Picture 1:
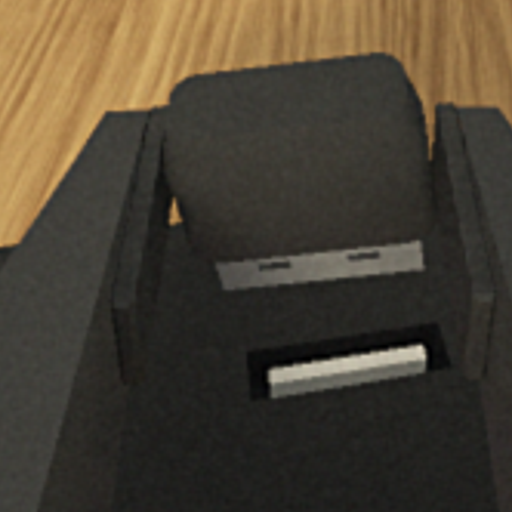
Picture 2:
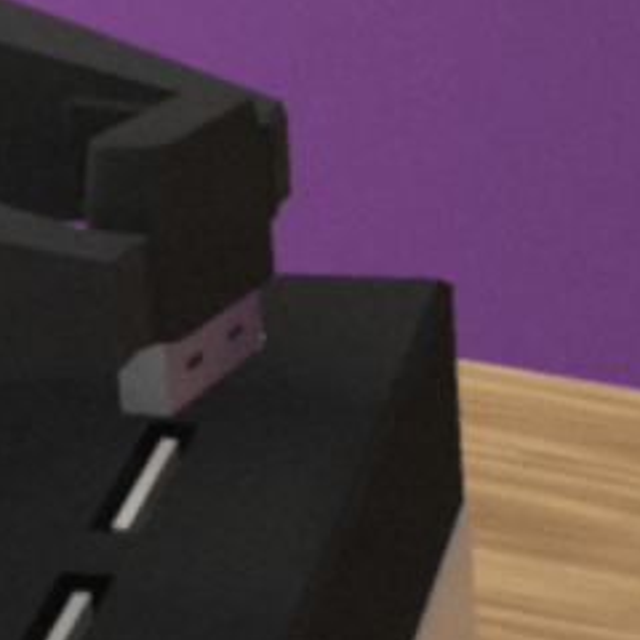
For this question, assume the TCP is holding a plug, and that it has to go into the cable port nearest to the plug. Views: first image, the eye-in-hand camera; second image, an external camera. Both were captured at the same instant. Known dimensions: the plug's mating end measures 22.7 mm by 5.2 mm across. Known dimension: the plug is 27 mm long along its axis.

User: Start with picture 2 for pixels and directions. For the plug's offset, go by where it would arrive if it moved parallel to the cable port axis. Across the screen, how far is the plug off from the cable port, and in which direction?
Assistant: 6 mm to the right

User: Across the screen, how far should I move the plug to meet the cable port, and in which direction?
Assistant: 6 mm to the left

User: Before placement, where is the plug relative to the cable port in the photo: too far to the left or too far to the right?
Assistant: It's too far to the right.

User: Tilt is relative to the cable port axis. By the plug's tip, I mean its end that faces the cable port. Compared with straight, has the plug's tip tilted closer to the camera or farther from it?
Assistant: Closer to the camera.

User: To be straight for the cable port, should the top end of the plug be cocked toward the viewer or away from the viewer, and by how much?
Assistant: Toward the viewer, 9°
